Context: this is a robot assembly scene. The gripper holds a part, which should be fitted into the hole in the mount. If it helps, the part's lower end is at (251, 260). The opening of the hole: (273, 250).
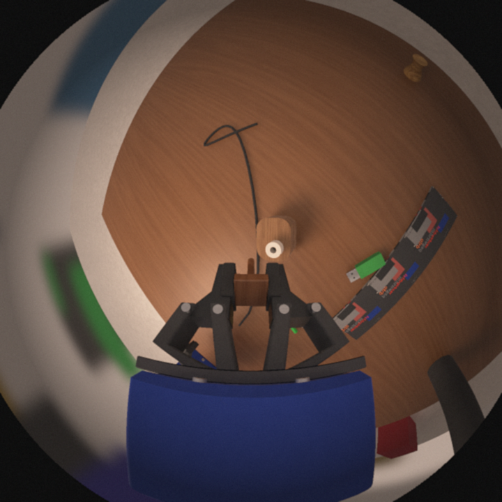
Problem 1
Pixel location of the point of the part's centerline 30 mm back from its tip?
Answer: (251, 286)

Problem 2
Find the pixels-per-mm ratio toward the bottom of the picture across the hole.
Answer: 1.1

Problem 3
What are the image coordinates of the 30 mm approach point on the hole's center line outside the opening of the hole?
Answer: (261, 259)

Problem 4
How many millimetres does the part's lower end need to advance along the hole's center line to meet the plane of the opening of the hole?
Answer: 45.2 mm

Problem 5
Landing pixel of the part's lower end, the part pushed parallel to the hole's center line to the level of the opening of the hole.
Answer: (271, 245)

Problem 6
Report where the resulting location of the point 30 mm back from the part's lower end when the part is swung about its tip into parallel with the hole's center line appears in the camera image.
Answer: (227, 277)

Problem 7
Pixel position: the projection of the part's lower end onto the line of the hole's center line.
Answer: (253, 266)

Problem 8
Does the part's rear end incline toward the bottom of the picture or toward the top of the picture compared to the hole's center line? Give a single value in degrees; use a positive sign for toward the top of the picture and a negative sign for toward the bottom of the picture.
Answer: -7

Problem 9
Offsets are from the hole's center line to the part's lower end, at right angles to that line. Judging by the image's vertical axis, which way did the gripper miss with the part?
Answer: Up

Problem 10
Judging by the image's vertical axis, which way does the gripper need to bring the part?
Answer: Down

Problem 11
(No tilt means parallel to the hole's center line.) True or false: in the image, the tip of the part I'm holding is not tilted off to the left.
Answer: False

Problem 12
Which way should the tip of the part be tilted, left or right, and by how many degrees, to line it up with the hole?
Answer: Right, 24 degrees
